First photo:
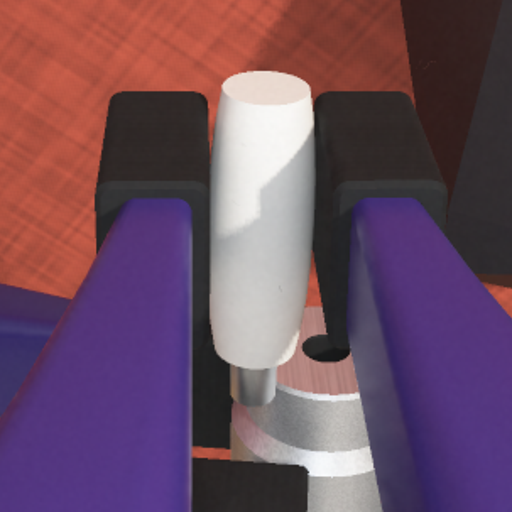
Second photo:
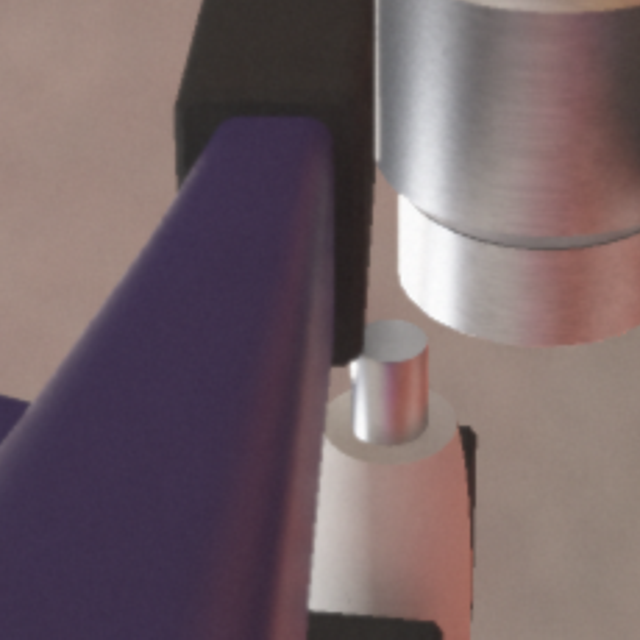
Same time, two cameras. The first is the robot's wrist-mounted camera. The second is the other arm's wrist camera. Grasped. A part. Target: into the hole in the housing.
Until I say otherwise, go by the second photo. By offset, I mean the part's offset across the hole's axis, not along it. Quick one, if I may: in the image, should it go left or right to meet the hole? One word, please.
right

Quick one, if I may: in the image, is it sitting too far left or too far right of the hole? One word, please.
left

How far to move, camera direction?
7.4 mm away from the camera.

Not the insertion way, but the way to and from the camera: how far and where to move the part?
7.4 mm farther from the camera

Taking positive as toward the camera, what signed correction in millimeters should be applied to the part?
-7.4 mm
